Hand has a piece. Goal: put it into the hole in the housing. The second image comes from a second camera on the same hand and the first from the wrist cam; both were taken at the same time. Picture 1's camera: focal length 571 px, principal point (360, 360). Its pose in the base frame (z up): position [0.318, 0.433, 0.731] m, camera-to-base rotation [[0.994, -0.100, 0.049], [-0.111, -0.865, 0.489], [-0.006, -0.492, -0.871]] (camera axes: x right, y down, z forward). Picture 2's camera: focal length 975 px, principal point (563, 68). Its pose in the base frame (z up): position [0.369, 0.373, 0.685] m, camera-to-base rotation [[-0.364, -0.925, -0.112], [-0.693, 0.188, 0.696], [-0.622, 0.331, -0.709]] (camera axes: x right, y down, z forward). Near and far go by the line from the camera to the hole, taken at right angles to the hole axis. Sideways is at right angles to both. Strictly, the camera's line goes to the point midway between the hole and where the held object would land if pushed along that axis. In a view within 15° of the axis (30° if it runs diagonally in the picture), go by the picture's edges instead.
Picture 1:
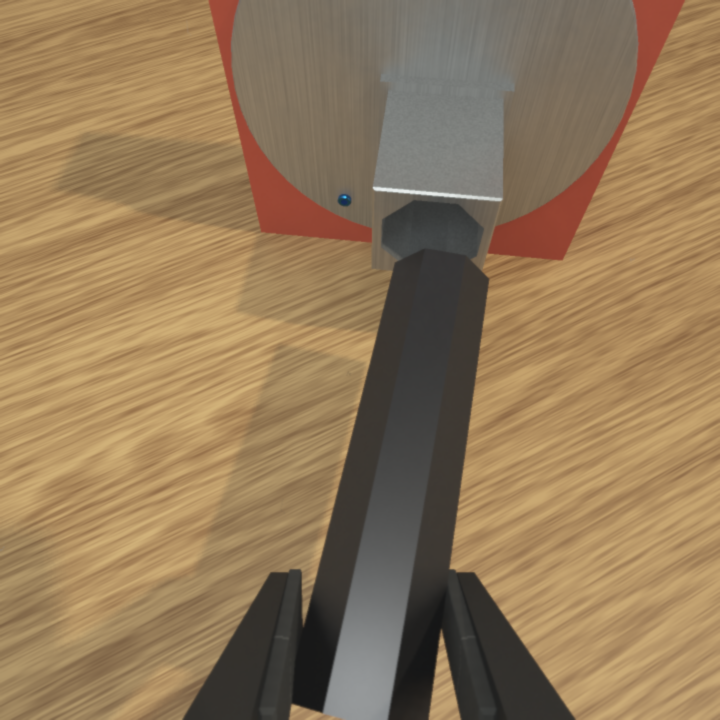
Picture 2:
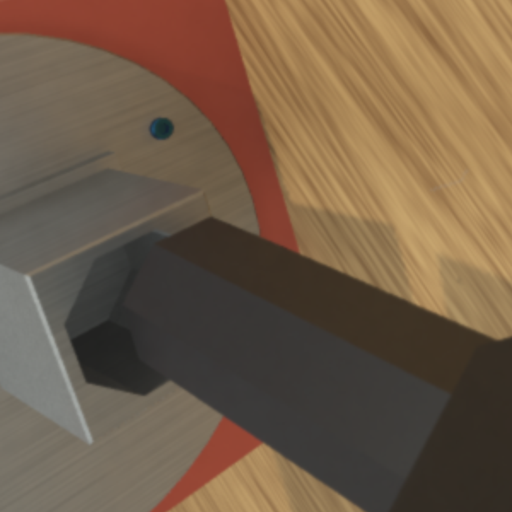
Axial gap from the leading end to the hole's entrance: 9.3 mm
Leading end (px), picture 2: (200, 294)
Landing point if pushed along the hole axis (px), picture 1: (441, 250)
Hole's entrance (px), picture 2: (150, 312)
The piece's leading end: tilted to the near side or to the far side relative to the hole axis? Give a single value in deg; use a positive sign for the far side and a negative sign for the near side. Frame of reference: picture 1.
1.9
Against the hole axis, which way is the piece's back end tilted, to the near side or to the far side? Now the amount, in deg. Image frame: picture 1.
1.9° to the near side
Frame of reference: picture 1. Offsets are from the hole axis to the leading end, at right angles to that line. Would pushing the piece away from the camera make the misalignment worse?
Yes
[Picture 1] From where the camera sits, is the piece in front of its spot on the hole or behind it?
behind
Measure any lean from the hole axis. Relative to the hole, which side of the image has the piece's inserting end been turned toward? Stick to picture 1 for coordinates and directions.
Right
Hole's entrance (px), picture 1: (430, 238)
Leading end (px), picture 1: (439, 283)
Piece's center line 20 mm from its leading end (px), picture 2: (284, 339)
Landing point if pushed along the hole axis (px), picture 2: (167, 282)
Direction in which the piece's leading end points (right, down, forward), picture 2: [-0.76, -0.13, 0.64]
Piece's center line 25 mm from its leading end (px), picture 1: (420, 381)
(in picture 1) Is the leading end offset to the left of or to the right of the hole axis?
Right
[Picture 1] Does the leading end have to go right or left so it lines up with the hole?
Left
